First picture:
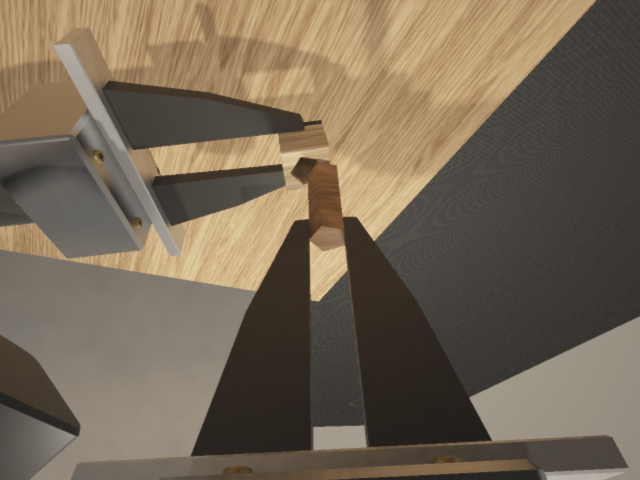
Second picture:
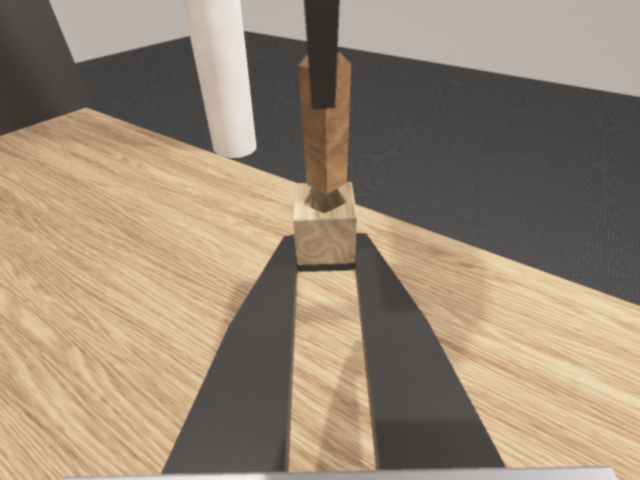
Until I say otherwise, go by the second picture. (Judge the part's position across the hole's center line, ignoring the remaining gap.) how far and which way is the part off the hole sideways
1.0 mm right

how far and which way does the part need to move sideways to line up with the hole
1.0 mm left

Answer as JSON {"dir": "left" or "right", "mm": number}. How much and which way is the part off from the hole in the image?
{"dir": "right", "mm": 1.0}

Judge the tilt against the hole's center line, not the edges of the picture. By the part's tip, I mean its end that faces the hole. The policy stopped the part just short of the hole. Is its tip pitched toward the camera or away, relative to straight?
Its tip is pitched away from the camera.

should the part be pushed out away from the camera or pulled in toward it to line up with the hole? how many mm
pulled in toward the camera, 6.6 mm
